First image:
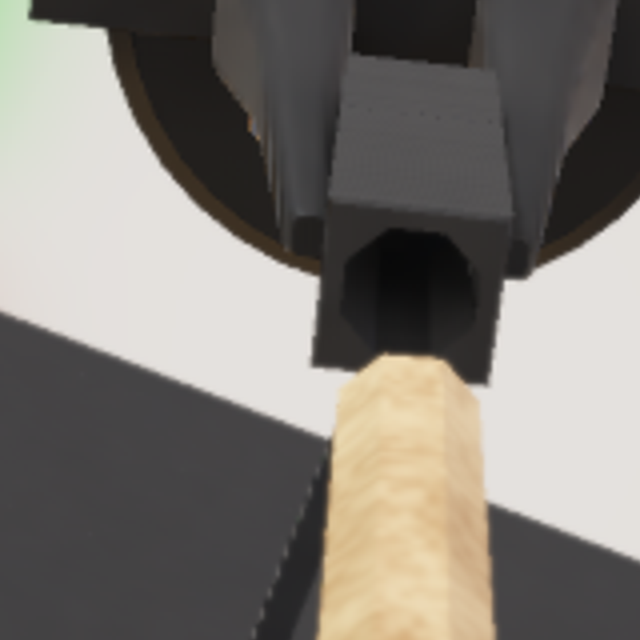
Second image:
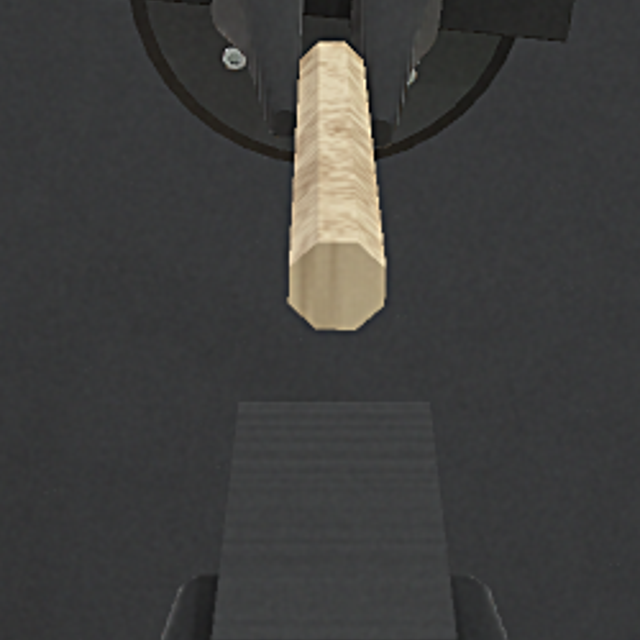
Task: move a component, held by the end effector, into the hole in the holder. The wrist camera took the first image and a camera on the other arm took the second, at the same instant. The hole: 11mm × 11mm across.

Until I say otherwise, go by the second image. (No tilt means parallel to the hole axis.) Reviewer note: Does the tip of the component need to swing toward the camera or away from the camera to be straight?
The tip needs to swing 3.0° away from the camera.
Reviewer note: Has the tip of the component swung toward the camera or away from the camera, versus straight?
The tip has swung 3.0° toward the camera.
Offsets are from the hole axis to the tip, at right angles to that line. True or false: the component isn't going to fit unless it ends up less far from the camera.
False
